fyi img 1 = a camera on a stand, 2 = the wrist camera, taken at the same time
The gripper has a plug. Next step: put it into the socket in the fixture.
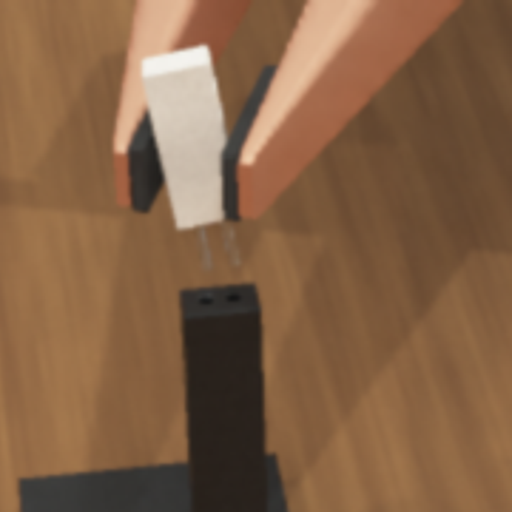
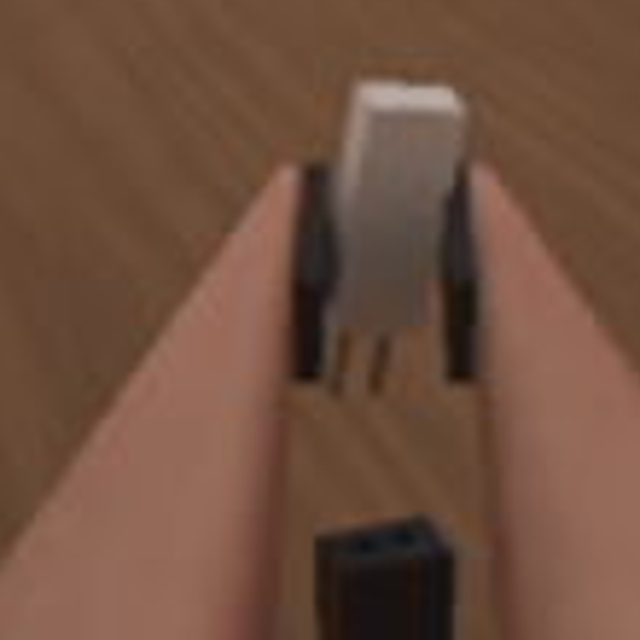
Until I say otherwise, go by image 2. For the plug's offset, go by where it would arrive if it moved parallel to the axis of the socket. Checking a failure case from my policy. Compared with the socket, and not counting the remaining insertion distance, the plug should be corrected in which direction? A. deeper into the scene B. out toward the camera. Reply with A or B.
B

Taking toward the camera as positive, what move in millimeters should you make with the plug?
8 mm

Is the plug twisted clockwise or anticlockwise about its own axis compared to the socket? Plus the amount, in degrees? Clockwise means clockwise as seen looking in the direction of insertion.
Hard to tell from this view: somewhere between 16° clockwise and 14° anticlockwise. A closer look or another angle would help.

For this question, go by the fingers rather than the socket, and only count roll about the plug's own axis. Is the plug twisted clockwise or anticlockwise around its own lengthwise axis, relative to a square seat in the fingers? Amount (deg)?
Hard to tell from this view: somewhere between 3° anticlockwise and 33° anticlockwise. A closer look or another angle would help.

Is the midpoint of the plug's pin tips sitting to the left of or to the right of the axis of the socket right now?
left

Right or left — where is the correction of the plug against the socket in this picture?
Right

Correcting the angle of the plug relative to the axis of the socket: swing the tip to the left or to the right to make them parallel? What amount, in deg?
right, 10°

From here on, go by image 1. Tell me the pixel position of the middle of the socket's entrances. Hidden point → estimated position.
[220, 298]

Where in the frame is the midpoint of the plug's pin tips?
[221, 266]

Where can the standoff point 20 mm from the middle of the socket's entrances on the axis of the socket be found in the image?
[214, 160]

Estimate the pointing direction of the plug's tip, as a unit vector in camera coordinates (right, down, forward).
[0.23, 0.76, 0.61]

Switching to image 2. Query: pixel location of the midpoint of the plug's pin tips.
[353, 393]

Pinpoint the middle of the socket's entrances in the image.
[384, 541]

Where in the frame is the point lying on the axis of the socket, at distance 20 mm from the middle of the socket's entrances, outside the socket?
[383, 331]

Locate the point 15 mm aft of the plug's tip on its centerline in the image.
[383, 238]

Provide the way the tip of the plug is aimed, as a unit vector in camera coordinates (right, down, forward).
[-0.17, 0.96, 0.23]

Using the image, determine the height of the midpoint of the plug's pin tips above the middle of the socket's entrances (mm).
10 mm

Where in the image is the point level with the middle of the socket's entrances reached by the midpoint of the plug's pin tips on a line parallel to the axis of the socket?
[354, 492]

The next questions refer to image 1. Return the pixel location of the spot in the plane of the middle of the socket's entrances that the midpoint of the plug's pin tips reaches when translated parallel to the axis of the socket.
[224, 333]

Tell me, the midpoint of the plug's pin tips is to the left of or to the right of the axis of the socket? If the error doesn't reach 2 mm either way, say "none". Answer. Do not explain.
none
